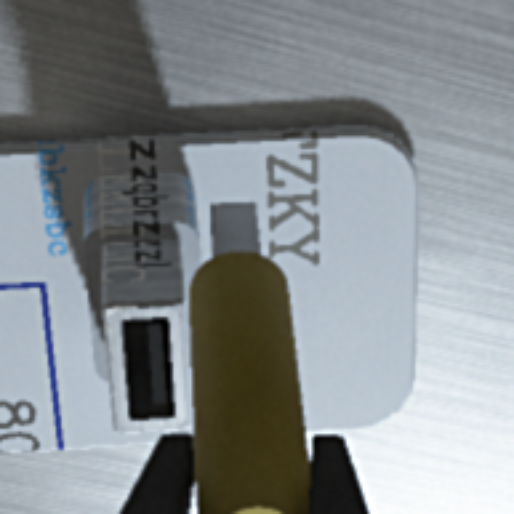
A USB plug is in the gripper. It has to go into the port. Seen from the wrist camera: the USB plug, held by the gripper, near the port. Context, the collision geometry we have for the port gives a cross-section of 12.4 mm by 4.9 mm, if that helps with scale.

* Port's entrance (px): [148, 369]
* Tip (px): [234, 254]
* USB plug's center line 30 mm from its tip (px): [248, 441]
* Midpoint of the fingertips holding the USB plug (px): [253, 452]
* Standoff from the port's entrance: 1.8 mm
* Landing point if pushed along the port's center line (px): [233, 245]
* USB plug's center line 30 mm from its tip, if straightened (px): [257, 427]
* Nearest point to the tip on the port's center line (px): [149, 378]

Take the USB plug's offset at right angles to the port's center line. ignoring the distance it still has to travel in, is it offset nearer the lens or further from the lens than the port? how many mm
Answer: nearer the lens, 13.6 mm

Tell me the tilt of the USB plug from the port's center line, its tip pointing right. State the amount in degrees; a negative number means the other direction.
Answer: 1

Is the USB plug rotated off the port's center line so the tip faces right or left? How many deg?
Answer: Right, 1 degree

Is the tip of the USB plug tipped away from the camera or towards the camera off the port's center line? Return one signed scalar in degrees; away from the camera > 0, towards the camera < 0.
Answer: -3

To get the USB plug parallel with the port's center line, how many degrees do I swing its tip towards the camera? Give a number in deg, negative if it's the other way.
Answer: -3

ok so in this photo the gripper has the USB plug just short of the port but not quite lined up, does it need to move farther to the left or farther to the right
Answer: farther to the left

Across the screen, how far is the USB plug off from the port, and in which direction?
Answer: 9.5 mm to the right
